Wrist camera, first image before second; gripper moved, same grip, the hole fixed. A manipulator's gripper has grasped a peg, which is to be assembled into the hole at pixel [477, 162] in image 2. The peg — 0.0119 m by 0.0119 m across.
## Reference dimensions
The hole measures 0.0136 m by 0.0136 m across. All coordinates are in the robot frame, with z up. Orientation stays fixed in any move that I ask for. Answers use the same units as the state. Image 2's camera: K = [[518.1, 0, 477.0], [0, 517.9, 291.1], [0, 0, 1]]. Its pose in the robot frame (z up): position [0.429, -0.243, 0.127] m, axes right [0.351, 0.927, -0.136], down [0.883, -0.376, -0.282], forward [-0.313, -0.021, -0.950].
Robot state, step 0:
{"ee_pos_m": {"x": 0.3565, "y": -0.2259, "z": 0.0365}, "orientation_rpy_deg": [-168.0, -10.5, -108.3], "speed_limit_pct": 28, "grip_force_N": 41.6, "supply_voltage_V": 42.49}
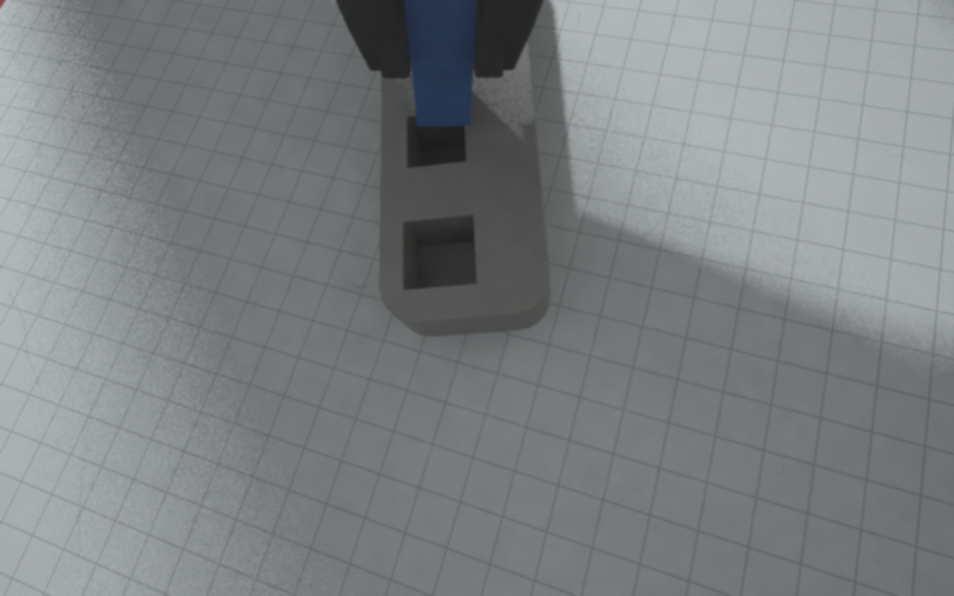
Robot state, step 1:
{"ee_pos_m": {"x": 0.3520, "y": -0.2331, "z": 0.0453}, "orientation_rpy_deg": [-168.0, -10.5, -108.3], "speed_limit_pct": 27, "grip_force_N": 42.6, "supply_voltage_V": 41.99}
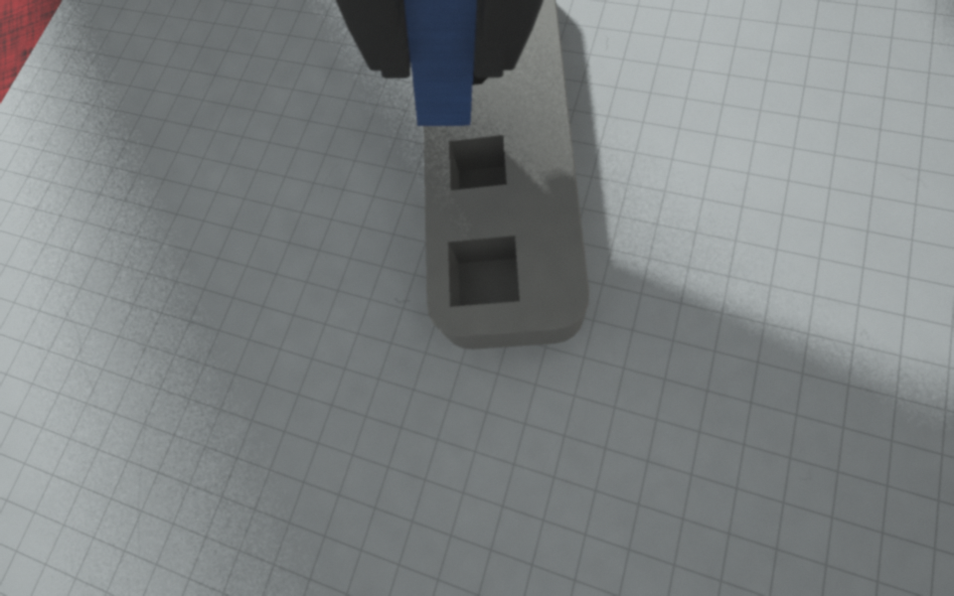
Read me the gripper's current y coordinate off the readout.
-0.2331

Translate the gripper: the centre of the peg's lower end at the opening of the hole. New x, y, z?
{"x": 0.3623, "y": -0.2304, "z": 0.0338}
